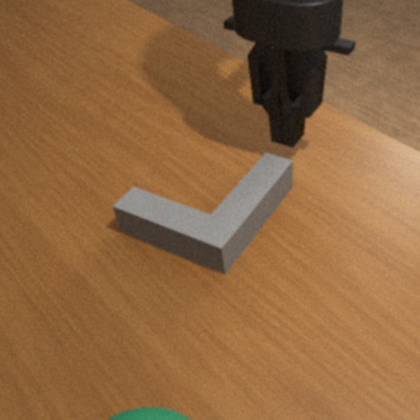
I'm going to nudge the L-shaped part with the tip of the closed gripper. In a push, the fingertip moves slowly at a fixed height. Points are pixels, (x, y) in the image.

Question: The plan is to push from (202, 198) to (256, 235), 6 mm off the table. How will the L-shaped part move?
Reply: It slides, and turns clockwise by about 15° (seen from above).
